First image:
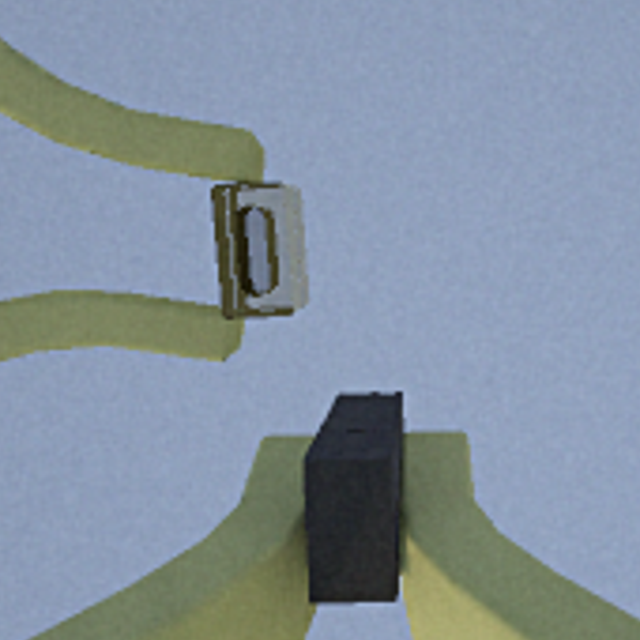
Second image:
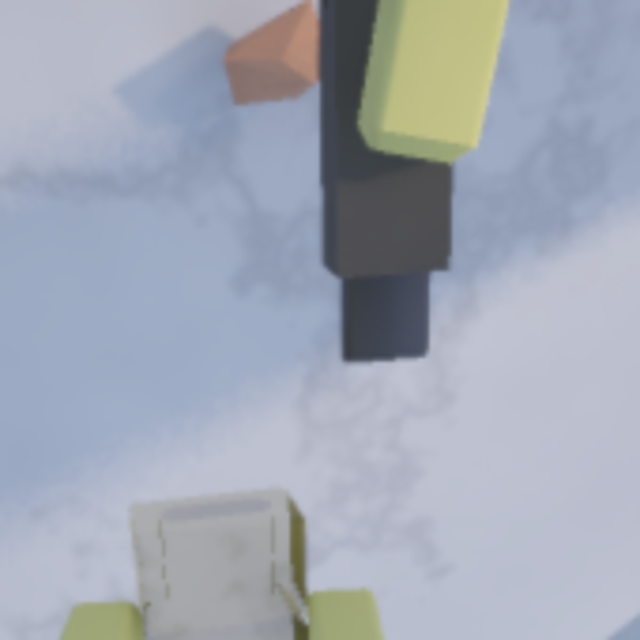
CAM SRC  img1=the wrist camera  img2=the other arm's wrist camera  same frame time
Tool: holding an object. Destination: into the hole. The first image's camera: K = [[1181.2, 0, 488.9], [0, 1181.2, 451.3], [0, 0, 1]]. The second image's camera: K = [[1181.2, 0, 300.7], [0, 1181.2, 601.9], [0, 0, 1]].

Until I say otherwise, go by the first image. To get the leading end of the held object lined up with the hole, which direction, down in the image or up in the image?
up
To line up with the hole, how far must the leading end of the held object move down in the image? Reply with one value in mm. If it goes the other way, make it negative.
-22.4
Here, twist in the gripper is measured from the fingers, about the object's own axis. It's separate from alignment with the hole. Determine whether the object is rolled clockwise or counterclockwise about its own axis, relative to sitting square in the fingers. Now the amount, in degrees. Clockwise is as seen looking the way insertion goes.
0 degrees
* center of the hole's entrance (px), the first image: (252, 251)
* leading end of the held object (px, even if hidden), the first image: (376, 431)
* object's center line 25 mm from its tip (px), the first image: (366, 471)
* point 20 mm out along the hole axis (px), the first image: (226, 255)
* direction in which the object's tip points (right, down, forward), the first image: [-0.05, -0.19, 0.98]
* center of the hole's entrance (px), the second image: (215, 509)
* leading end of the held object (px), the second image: (384, 358)
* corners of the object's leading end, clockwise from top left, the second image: (341, 359), (422, 352), (428, 357), (346, 364)
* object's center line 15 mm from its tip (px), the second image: (385, 224)
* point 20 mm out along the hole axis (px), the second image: (203, 318)
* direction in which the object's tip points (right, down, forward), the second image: [0.03, 0.89, 0.45]
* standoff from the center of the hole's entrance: 10.1 mm
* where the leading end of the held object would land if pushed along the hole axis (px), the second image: (384, 441)
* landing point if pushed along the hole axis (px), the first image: (379, 418)
